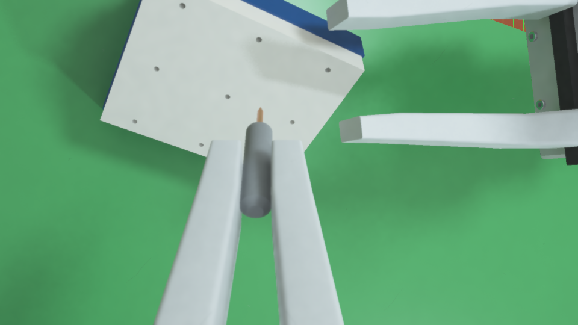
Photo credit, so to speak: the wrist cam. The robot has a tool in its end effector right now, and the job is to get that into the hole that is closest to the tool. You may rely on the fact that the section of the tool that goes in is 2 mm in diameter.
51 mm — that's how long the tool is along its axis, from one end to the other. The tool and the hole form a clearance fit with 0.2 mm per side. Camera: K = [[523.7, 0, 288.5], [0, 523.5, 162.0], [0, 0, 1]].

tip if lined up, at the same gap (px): (255, 107)
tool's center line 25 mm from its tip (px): (258, 151)
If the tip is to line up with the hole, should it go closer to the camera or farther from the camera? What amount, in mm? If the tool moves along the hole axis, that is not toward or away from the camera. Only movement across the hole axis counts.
0.2 mm farther
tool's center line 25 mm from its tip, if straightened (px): (258, 158)
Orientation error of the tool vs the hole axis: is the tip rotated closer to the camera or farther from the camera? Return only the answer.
farther
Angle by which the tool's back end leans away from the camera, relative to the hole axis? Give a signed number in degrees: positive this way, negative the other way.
-7
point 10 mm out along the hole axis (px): (258, 53)
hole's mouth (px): (258, 39)
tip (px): (260, 107)
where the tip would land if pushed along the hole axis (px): (263, 39)
